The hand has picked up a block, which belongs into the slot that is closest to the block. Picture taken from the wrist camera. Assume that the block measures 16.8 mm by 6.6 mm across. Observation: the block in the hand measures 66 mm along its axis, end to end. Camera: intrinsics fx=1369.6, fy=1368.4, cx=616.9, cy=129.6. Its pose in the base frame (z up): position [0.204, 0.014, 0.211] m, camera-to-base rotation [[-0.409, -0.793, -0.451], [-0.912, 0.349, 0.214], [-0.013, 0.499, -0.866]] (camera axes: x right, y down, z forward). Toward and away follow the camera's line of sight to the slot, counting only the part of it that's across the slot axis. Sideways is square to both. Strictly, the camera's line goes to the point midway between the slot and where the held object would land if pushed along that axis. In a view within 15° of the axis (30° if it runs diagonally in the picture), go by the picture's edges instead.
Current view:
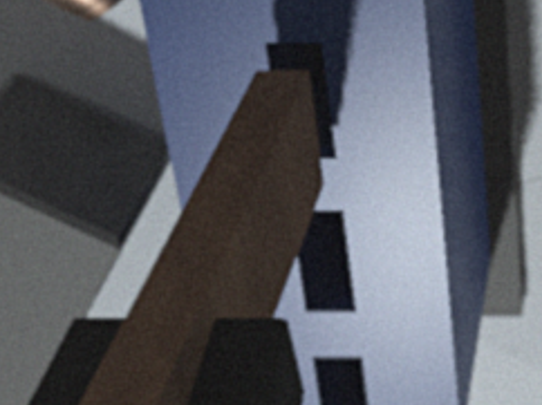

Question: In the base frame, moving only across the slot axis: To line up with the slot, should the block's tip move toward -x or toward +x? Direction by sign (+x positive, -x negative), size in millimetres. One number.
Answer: 0.1
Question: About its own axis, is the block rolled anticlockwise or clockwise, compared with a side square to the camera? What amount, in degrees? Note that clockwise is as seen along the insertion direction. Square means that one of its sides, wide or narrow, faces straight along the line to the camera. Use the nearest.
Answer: Anticlockwise, 27 deg
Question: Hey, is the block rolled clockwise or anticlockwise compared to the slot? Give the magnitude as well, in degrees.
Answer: 0 deg
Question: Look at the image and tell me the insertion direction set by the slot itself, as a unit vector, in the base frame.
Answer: [0.00, 0.00, -1.00]
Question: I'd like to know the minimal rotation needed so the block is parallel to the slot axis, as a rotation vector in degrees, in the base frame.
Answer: [0, 0, 0]
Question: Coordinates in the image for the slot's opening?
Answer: (301, 102)
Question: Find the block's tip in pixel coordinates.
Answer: (292, 125)
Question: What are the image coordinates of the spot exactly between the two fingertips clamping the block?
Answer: (191, 356)
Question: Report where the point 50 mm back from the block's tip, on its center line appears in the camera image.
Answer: (178, 379)
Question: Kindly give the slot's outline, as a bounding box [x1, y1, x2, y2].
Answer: [264, 42, 336, 158]
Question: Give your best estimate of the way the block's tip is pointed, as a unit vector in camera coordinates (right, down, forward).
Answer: [0.01, -0.50, 0.87]
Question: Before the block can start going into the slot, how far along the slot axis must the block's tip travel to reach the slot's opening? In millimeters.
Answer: 6.1 mm
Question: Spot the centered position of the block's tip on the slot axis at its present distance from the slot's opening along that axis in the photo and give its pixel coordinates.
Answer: (291, 124)
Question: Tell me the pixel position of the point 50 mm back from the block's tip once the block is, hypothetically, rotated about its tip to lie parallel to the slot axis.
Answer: (179, 381)
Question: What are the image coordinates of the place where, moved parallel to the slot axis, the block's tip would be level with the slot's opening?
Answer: (302, 102)
